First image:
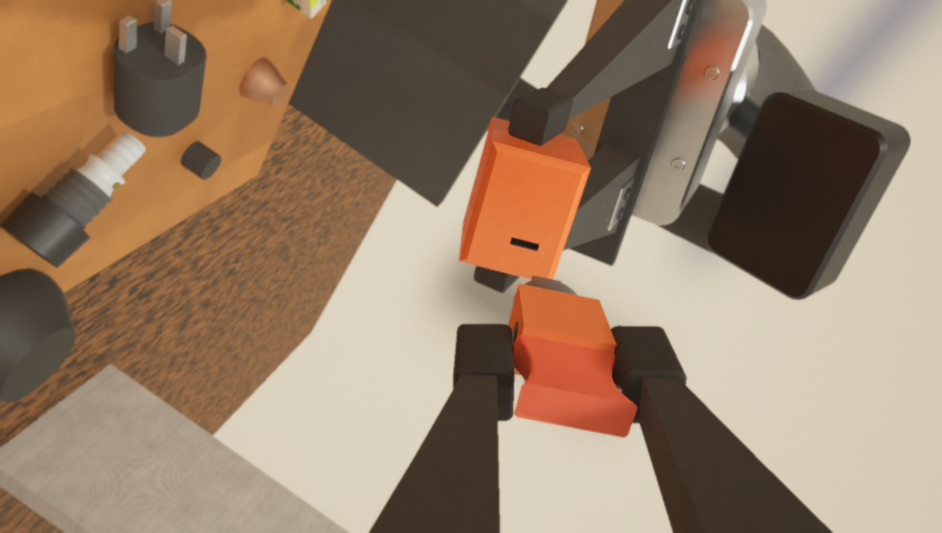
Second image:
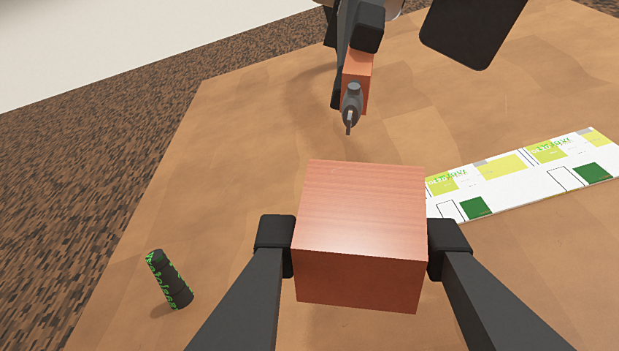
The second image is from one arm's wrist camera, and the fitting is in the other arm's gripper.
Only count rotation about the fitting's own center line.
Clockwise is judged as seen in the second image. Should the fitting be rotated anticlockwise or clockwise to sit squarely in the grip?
clockwise
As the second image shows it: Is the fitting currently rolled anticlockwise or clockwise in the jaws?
anticlockwise
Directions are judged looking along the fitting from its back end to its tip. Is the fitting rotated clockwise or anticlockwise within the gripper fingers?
clockwise
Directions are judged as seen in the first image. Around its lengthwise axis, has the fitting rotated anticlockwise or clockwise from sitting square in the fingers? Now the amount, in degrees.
clockwise, 12 deg
